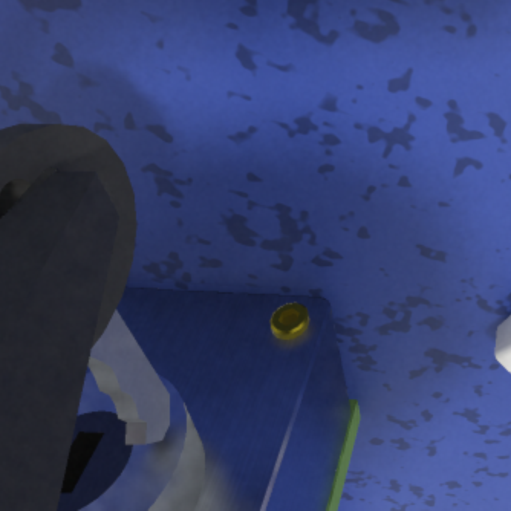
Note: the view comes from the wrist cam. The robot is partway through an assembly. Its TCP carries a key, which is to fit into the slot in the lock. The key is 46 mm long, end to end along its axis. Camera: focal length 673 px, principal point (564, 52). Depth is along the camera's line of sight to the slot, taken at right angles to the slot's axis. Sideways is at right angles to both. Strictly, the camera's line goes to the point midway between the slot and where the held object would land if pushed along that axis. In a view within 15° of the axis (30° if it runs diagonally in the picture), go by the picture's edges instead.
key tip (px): (156, 432)
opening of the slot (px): (75, 461)
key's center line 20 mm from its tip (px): (91, 338)
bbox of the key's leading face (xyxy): [142, 424, 169, 440]
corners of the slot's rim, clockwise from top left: (79, 431), (104, 432), (71, 493), (43, 492)
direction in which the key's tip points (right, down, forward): [0.00, 0.82, 0.57]
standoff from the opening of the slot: 1 mm
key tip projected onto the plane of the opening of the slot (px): (159, 438)

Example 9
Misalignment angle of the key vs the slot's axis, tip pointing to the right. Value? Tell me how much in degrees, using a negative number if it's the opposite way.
3

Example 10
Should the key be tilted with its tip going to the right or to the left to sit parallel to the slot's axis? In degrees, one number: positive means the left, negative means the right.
3

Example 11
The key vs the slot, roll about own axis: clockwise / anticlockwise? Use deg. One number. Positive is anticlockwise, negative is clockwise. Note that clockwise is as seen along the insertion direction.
0

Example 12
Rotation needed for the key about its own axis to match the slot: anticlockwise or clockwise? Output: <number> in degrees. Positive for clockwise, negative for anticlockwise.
0
